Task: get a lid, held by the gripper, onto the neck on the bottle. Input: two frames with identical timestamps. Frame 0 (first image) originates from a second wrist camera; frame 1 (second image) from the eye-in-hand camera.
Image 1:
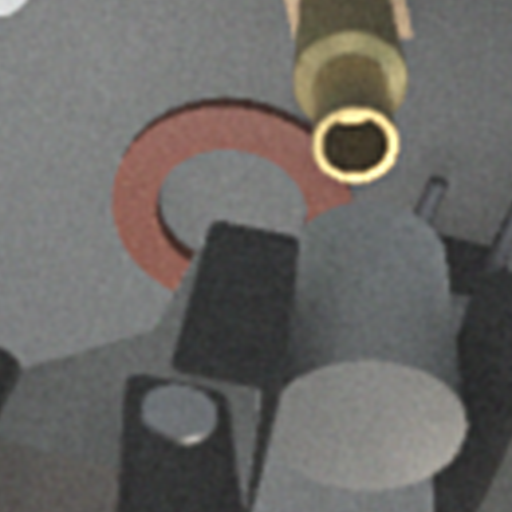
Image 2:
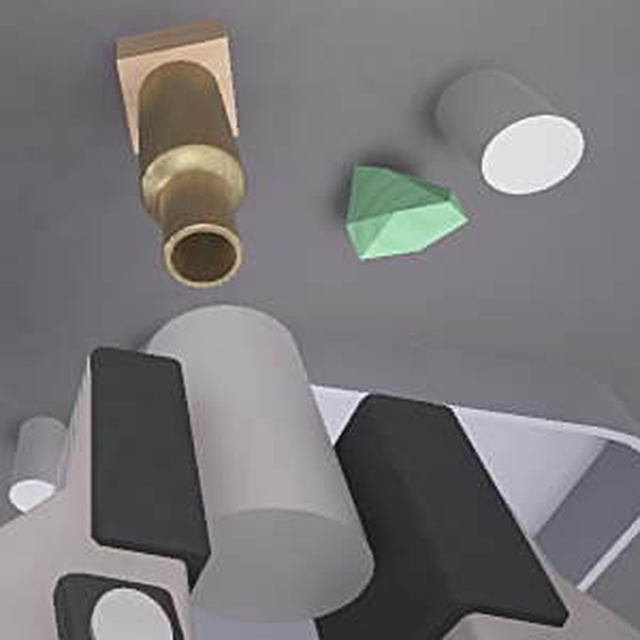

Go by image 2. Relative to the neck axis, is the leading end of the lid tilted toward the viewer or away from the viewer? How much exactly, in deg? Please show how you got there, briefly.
If it were straight, the lid would be seen about 43° from end-on
It's seen about 45° from end-on
Its back end leans 45 - 43 = 2° away from the viewer, so its leading end points toward the viewer
Final answer: Toward, 2 deg

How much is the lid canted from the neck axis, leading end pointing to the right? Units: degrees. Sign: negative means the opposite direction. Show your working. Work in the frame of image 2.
Leading end at (218, 360)
20 mm back along its center line: (257, 529)
If it were straight, that would be at (245, 527)
The difference has a component of 11.6 px to the right
At about 12.5 px/mm, that's 11.6 / 12.5 = 0.9 mm
Its back end leans asin(0.9 / 20) = 3° that way, so its leading end points to the left
Final answer: -3

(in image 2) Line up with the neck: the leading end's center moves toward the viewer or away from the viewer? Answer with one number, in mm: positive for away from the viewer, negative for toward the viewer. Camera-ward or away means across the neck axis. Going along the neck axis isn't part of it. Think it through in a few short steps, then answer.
Image 2: leading end at (218, 360), neck at (203, 257)
Image 1: leading end at (367, 264), neck at (355, 146)
Let g be the gap along the axis, d the offset away from image 2's camera, and s the offset to the right in image 2
s ≈ -0.1 mm
In image 2 it looks 11.2 mm out along the axis: 0.58 g + 0.81 d = 11.2
In image 1 it looks 12.3 mm out along the axis: 0.49 g - 0.86 d + 0.11 s = 12.3
Solving: g = 21.9 mm, d = -1.8 mm
Final answer: 1.8

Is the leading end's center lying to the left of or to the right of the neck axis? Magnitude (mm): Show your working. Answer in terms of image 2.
Leading end at (218, 360), neck at (203, 257)
Gap along the axis ≈ 22.0 mm
Pushed straight on, it lands at (201, 246)
Its miss has a component of 0.5 px to the left
Scale that way ≈ 7.68 px/mm
Offset = 0.5 / 7.68 = 0.1 mm
Final answer: Left, 0.1 mm
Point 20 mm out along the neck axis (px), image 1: (362, 239)
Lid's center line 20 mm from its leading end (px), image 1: (367, 400)
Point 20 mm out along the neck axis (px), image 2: (219, 360)
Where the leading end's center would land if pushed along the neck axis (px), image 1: (358, 158)

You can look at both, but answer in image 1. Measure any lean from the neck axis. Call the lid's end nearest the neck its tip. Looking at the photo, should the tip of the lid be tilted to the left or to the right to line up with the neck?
To the left.

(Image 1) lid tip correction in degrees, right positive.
-3
